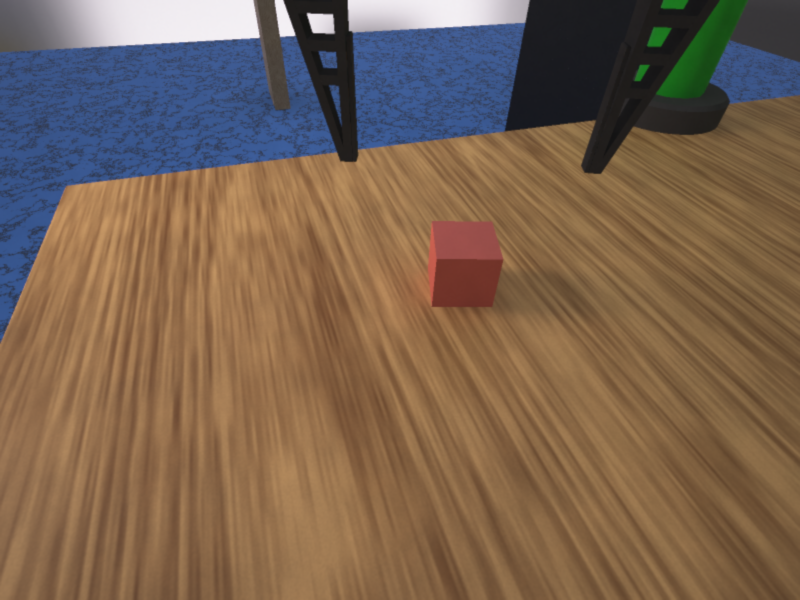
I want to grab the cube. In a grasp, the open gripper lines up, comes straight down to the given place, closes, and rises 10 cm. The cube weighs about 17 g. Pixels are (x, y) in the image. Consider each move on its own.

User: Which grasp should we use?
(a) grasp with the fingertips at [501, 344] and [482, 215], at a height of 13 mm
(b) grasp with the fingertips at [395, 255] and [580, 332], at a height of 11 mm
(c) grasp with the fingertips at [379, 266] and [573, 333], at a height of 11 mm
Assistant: (a)

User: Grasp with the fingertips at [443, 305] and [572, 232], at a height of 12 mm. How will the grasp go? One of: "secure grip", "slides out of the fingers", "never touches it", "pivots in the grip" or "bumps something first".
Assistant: slides out of the fingers

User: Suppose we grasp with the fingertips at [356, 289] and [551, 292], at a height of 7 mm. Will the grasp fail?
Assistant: No.
